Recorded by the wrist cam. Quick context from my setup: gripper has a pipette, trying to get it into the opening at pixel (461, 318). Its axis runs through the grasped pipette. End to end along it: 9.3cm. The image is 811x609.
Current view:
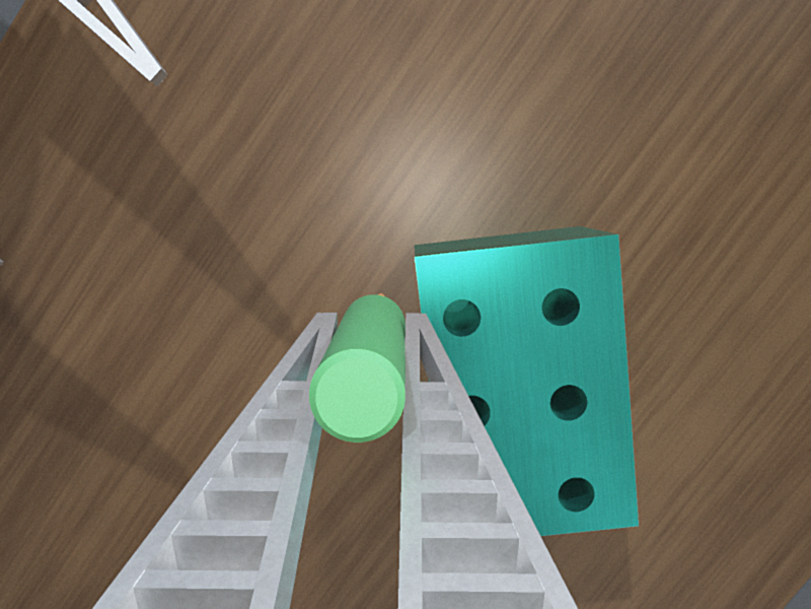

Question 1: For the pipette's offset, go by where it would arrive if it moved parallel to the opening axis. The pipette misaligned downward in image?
No
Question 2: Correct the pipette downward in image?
Yes
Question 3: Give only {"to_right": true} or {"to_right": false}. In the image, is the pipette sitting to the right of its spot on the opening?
{"to_right": false}
